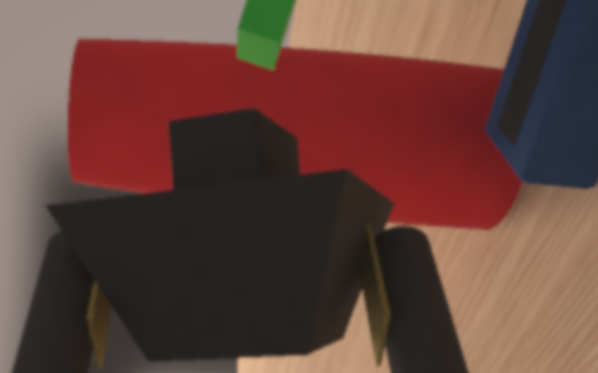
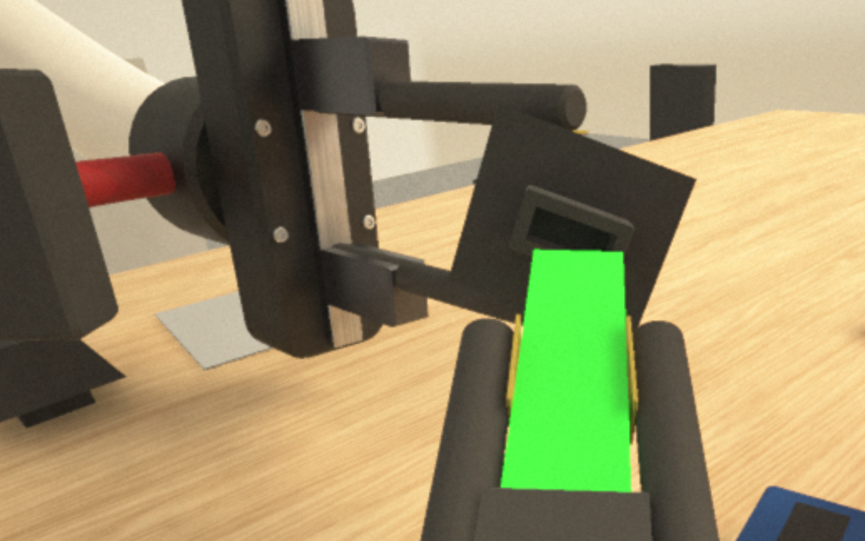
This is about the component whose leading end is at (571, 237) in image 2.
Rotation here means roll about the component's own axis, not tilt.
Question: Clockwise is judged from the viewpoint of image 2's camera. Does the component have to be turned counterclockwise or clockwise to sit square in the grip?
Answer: Counterclockwise
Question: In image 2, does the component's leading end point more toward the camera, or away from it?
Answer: Toward
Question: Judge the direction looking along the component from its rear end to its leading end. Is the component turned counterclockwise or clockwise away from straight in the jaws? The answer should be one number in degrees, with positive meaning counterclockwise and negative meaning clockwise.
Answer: 18
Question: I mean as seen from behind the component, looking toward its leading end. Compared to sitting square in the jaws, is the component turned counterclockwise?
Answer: Yes
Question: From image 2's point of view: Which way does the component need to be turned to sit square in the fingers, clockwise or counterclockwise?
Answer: Counterclockwise
